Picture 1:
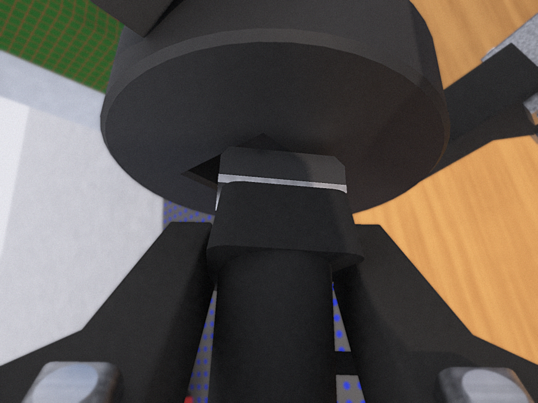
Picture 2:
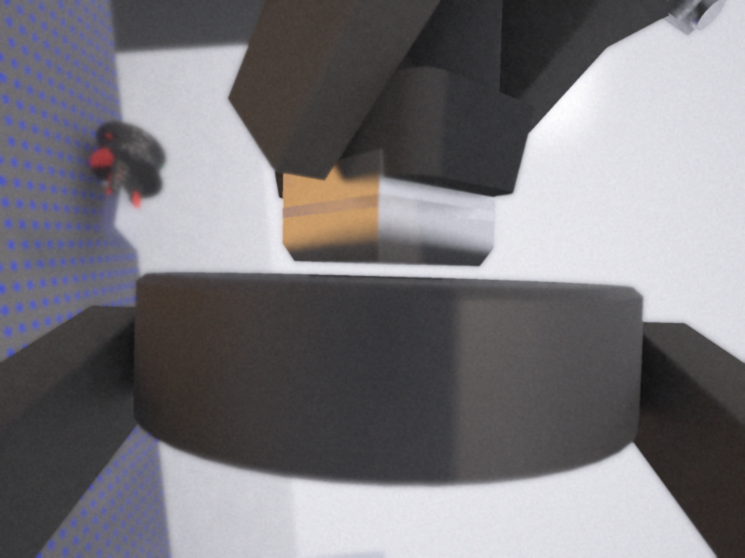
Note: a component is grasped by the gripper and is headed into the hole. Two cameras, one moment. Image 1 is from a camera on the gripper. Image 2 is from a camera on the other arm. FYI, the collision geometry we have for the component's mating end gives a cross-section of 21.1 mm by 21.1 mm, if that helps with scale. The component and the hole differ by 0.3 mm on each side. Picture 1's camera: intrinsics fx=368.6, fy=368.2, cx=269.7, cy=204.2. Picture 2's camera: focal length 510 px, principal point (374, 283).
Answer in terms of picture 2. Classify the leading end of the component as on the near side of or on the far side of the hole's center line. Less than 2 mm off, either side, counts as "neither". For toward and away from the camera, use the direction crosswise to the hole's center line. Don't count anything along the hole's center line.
Near side
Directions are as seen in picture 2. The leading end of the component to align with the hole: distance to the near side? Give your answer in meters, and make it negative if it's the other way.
-0.0056
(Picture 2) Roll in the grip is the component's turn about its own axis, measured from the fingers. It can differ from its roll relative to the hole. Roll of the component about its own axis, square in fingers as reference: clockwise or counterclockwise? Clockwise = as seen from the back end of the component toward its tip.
Clockwise
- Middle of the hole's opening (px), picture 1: (259, 178)
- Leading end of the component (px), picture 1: (275, 175)
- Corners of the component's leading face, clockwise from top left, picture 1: (229, 146), (334, 156), (310, 198), (226, 191)
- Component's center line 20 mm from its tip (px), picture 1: (272, 276)
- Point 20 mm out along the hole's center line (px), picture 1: (255, 271)
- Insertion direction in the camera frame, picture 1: [0.03, -0.92, 0.40]
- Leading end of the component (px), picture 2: (385, 264)
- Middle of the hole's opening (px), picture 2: (375, 277)
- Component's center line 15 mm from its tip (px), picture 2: (388, 157)
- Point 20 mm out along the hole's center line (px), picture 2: (378, 144)
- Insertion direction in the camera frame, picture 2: [-0.03, 1.00, 0.03]
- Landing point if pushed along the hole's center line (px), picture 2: (385, 277)
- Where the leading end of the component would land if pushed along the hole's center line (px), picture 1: (275, 167)
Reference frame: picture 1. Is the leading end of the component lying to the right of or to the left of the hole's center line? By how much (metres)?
0.0031 m right
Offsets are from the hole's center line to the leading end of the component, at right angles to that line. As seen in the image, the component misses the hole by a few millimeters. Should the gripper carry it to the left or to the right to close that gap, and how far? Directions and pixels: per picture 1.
To the left, 3.1 mm
